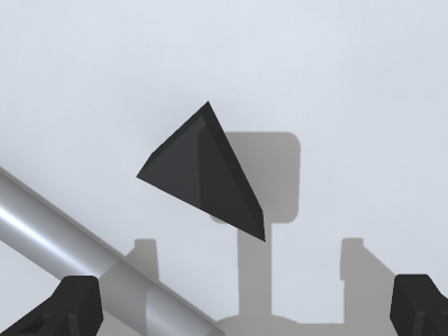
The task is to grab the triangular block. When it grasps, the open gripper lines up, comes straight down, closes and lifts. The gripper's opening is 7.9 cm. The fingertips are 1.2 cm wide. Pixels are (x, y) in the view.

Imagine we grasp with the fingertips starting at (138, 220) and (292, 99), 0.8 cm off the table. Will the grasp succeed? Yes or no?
Yes
